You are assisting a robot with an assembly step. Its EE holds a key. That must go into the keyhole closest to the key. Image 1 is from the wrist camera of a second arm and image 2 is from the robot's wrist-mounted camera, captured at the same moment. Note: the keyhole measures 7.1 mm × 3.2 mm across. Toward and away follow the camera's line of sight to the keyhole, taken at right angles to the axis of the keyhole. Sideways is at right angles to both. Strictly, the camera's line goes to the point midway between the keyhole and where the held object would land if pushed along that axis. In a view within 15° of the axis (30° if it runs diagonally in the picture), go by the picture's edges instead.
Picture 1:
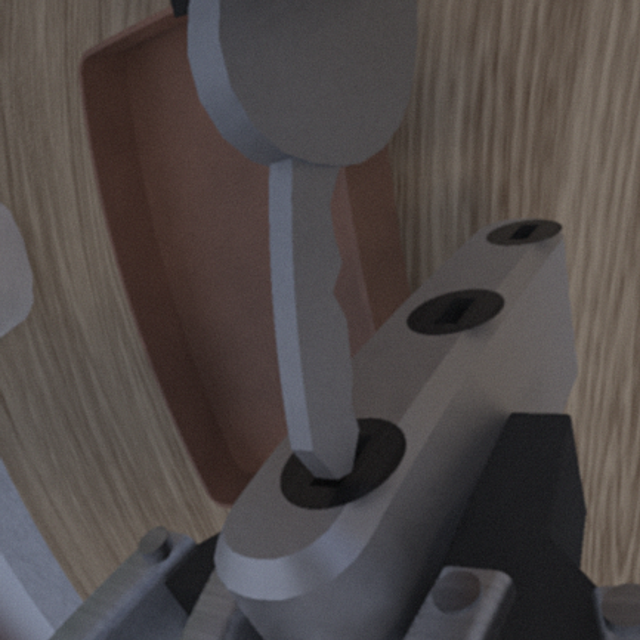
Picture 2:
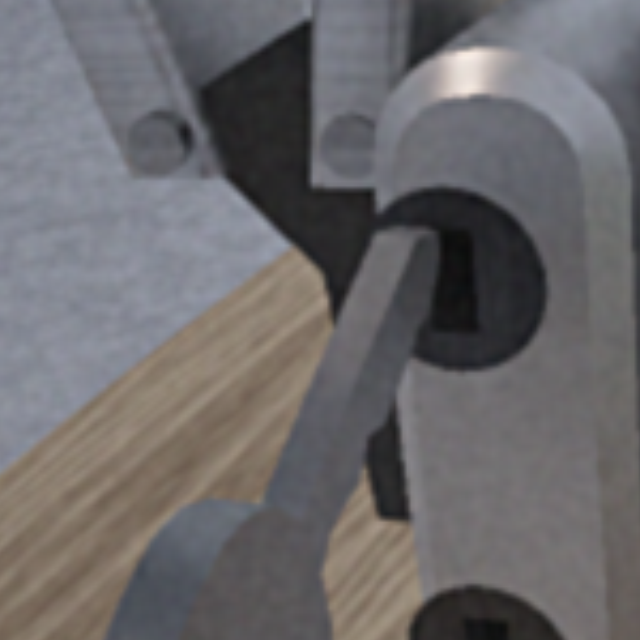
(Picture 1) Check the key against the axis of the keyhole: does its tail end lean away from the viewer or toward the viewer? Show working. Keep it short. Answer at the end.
If it were straight, the key would be seen about 57° from end-on
It's seen about 74° from end-on
Its tail end leans 74 - 57 = 17° away from the viewer, so its tip points toward the viewer
So: Away
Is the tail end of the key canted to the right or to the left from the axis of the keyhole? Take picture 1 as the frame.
Right
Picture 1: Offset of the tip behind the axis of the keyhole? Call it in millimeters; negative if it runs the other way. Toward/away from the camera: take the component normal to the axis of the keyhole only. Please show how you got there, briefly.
Picture 1: tip at [333, 474], keyhole at [341, 460]
Picture 2: tip at [418, 239], keyhole at [451, 281]
Let g be the gap along the axis, d the offset away from picture 1's camera, and s the offset to the right in picture 1
s ≈ -1.1 mm
In picture 1 it looks -0.7 mm out along the axis: 0.84 g + 0.54 d + 0.01 s = -0.7
In picture 2 it looks -3.2 mm across the axis (right is positive): 1.0 d - 0.05 s = -3.2
Solving: g = 1.3 mm, d = -3.3 mm
So: -3.3
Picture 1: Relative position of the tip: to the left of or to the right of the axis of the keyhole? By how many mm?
1.1 mm left
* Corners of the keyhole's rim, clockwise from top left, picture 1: [345, 435], [373, 436], [338, 488], [309, 486]
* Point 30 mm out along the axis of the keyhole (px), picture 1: [240, 106]
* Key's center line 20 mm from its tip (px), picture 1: [308, 221]
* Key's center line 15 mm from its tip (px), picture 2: [339, 428]
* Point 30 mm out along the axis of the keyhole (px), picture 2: [232, 534]
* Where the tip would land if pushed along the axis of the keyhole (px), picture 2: [426, 232]
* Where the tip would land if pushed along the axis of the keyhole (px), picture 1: [338, 485]
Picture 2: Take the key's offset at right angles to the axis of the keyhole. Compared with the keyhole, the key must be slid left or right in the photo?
Right
